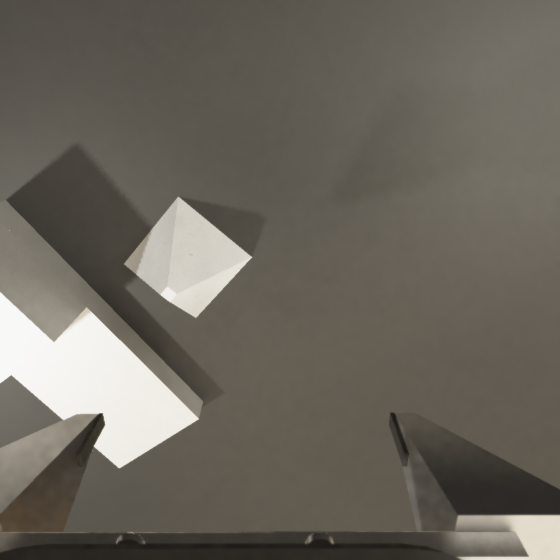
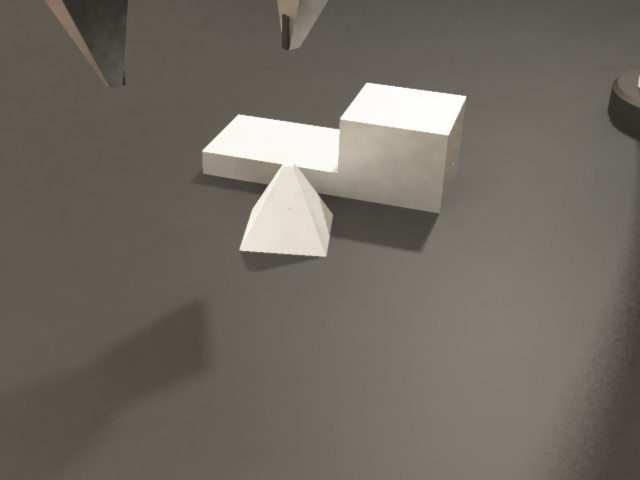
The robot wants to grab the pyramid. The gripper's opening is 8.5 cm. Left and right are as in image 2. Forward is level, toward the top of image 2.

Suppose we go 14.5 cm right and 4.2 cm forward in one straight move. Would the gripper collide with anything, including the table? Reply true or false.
false
